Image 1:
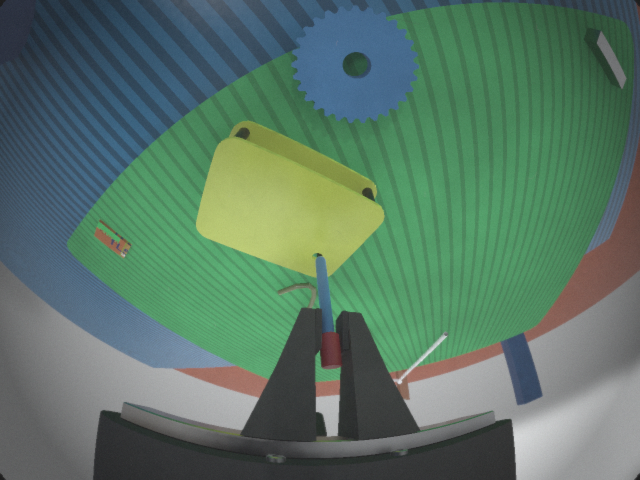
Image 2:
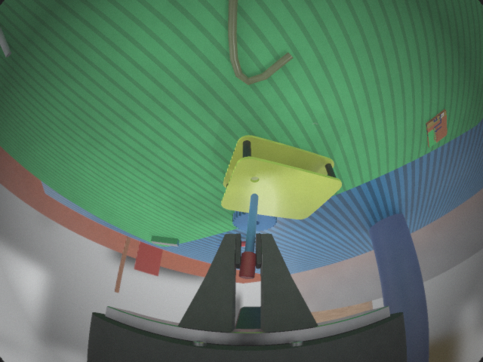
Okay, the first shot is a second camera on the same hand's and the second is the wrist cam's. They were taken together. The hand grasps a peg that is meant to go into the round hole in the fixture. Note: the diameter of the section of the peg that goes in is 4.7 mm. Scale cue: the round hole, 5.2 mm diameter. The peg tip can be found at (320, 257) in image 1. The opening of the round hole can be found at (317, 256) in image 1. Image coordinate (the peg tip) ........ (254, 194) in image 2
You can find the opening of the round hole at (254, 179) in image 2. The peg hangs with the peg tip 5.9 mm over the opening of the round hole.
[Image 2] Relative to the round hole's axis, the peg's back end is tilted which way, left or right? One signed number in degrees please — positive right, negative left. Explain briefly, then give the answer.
Tip at (254, 194)
30 mm back along its center line: (250, 241)
If it were straight, that would be at (256, 242)
The difference has a component of 5.7 px left
At about 1.97 px/mm, that's 5.7 / 1.97 = 2.9 mm
Its back end leans asin(2.9 / 30) = 6° that way, so its tip points right
So: -6
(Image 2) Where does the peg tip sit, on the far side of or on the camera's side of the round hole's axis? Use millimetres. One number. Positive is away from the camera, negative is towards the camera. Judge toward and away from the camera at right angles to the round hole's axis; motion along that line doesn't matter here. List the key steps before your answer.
Image 2: tip at (254, 194), round hole at (254, 179)
Image 1: tip at (320, 257), round hole at (317, 256)
Let g be the gap along the axis, d the offset away from image 2's camera, and s the offset to the right in image 2
s ≈ -0.4 mm
In image 2 it looks 8.6 mm out along the axis: 0.78 g + 0.63 d = 8.6
In image 1 it looks 0.3 mm out along the axis: 0.75 g - 0.65 d - 0.08 s = 0.3
Solving: g = 5.9 mm, d = 6.4 mm
So: 6.4
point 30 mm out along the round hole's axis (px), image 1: (316, 311)
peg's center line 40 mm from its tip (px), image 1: (329, 343)
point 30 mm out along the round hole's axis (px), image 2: (256, 226)
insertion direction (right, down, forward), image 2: [0.01, -0.78, 0.63]
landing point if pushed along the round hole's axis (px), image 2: (254, 186)
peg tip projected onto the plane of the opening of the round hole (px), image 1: (320, 247)
